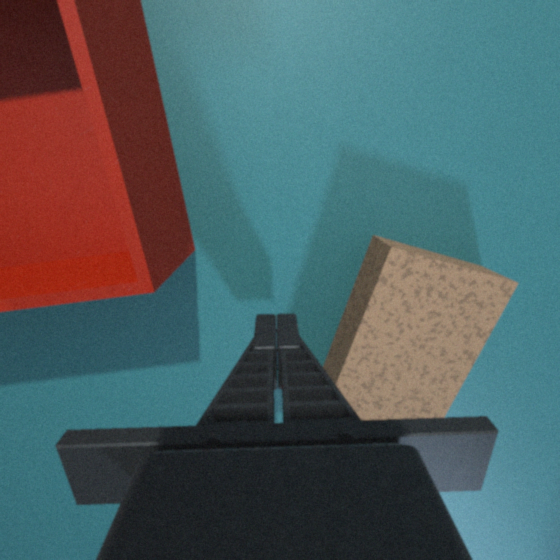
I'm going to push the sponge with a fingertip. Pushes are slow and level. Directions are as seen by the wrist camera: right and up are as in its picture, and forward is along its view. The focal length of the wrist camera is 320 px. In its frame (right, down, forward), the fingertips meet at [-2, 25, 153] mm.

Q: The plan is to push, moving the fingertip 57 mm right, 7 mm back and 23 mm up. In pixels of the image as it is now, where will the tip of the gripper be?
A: [400, 284]

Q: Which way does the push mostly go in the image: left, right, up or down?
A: right

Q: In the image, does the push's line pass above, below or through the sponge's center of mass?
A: Above it

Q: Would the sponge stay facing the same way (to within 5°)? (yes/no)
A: no
